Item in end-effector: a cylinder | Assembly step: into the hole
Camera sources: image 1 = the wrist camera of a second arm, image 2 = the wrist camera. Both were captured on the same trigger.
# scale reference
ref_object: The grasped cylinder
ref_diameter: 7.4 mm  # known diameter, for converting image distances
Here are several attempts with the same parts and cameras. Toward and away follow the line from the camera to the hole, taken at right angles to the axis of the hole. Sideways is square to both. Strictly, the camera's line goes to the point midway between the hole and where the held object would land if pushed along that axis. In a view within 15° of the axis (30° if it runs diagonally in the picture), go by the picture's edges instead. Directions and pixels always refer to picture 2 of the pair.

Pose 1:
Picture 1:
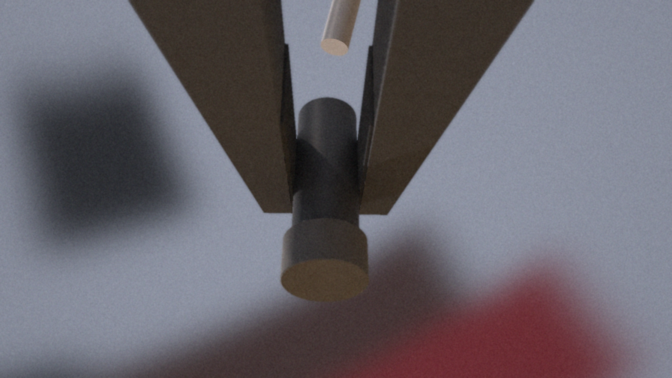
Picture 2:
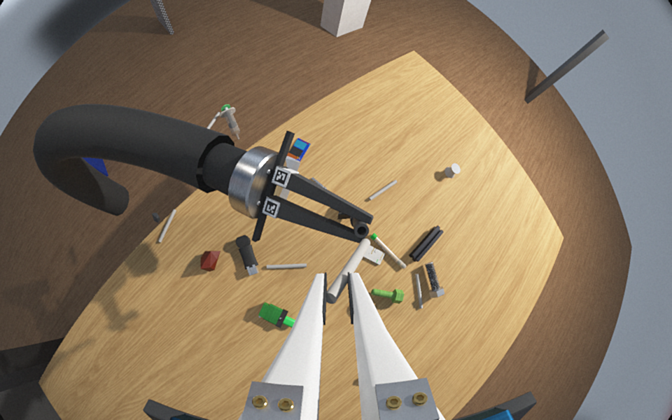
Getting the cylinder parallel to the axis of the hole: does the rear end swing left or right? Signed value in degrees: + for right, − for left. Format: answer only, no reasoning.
22
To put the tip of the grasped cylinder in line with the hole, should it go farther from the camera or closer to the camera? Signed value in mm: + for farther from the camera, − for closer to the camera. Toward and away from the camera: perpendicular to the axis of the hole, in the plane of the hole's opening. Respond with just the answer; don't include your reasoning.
-1.7
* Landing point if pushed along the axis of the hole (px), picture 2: (362, 232)
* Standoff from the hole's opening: 27.2 mm

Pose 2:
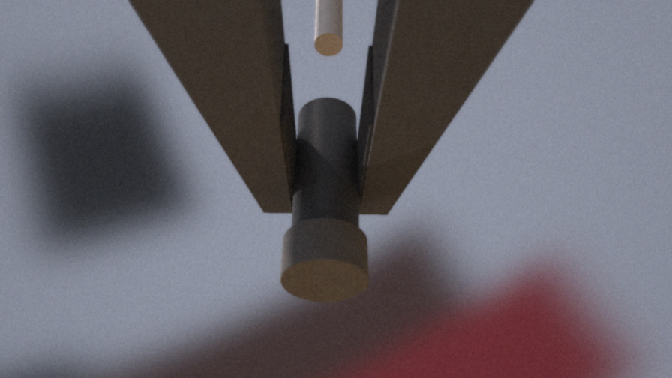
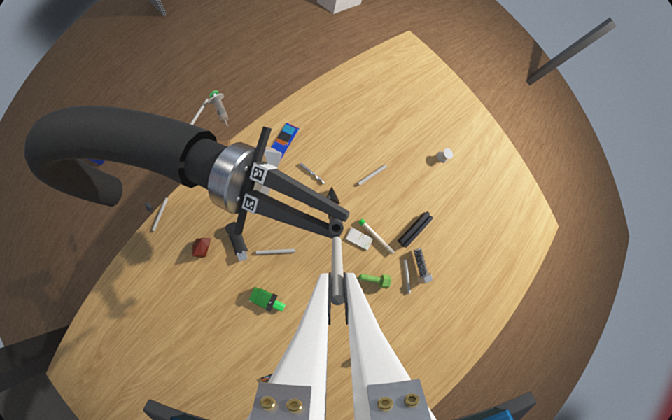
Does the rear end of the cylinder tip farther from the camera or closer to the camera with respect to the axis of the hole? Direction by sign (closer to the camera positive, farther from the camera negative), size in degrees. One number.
0
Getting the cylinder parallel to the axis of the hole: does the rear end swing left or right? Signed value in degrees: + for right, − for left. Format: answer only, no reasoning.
0
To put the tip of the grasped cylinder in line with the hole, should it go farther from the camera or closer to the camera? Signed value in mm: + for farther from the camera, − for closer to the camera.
0.0
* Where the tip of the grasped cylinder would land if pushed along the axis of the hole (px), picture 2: (336, 228)
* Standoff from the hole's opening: 26.9 mm

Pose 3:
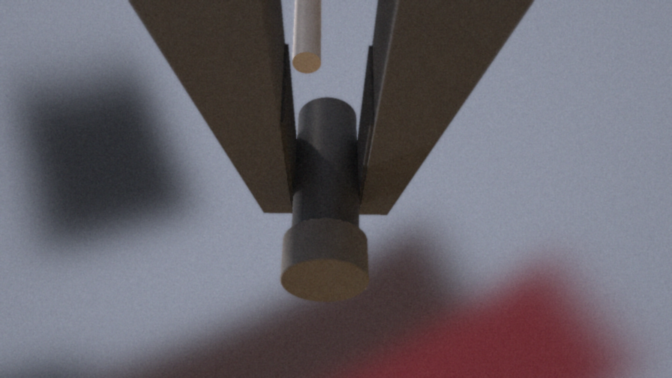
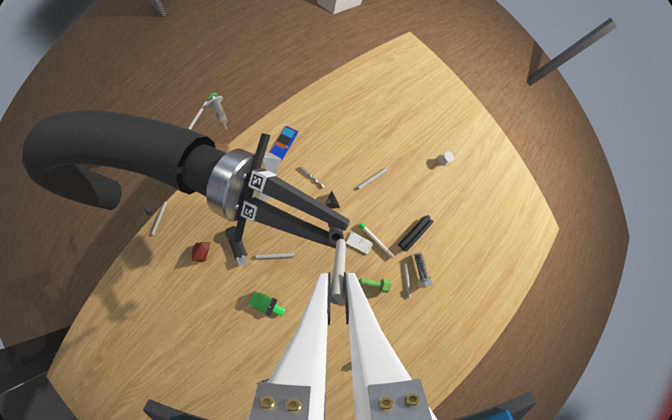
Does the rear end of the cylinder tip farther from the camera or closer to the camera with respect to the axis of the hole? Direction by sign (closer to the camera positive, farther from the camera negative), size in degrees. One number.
2
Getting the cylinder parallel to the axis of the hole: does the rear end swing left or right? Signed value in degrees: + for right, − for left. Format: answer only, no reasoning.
3
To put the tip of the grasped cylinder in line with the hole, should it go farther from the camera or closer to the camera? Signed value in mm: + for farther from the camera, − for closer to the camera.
4.4
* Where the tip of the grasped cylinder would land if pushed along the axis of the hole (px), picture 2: (340, 232)
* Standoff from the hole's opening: 21.8 mm

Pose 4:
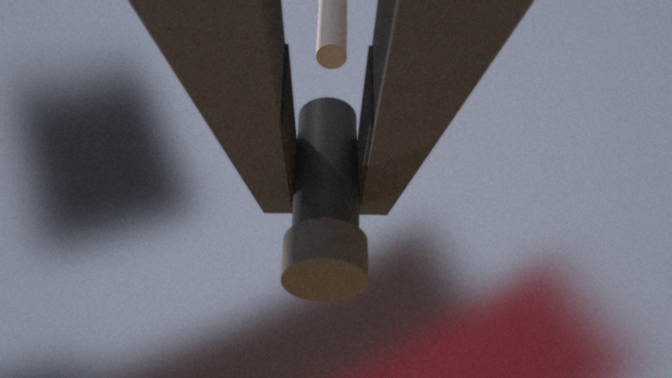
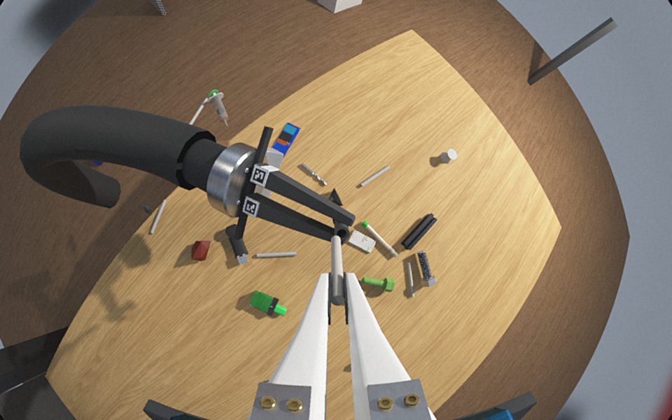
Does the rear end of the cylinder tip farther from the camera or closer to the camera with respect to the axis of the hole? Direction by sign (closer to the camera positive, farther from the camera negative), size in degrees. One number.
-1
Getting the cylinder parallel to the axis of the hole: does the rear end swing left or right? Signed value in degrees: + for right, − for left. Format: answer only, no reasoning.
0
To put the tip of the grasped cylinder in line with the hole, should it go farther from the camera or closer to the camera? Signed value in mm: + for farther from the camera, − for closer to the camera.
1.5
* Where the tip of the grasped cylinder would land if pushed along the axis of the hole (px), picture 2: (335, 232)
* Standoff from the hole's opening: 15.4 mm
